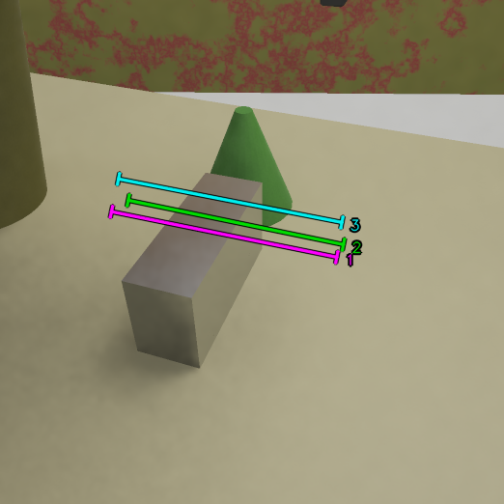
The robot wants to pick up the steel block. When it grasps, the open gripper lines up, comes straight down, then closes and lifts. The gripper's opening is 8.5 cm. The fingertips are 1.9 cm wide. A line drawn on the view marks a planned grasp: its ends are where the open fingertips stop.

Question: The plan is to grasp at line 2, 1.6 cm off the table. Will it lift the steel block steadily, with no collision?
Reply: Yes
